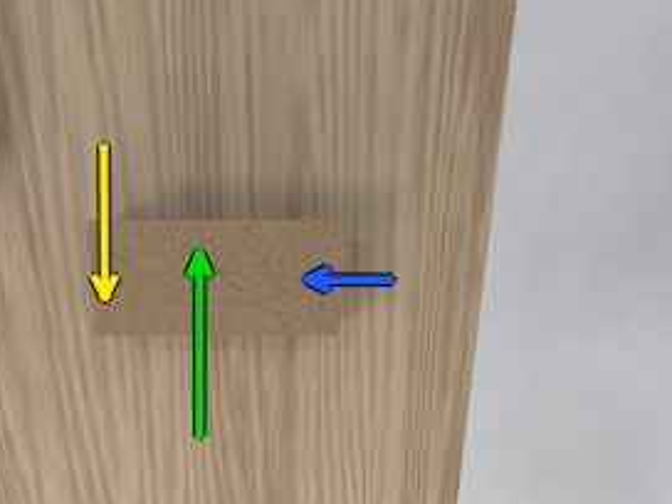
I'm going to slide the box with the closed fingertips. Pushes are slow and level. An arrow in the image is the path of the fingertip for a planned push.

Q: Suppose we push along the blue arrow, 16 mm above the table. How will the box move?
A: It slides along with almost no turn.
